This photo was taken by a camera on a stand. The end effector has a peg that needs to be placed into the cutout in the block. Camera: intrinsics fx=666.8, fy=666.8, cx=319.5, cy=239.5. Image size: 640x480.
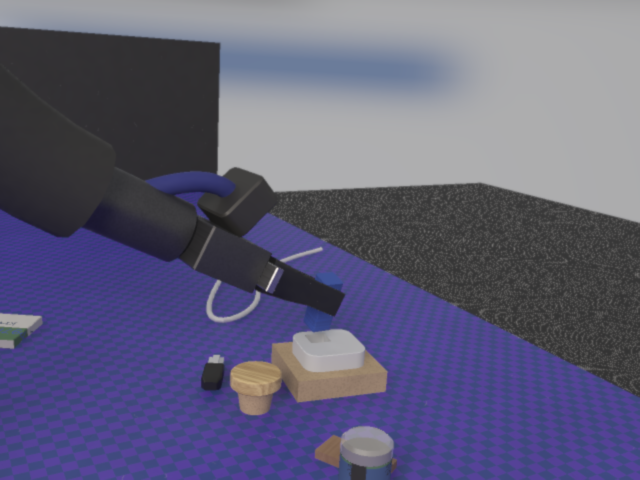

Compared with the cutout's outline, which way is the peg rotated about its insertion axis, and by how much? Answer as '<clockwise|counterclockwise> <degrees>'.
counterclockwise 12.3

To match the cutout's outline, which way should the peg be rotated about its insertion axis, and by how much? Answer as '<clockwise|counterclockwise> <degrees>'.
clockwise 12.3

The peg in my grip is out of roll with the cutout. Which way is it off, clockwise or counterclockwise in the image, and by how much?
Counterclockwise, by 12.3°.

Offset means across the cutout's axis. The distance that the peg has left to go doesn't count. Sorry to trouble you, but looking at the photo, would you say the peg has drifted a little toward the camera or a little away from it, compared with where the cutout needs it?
away

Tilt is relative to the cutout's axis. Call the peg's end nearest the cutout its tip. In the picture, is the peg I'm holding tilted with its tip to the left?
Yes

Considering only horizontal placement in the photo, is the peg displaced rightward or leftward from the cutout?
It's displaced leftward.

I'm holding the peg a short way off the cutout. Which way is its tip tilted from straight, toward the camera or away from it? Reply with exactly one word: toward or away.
away
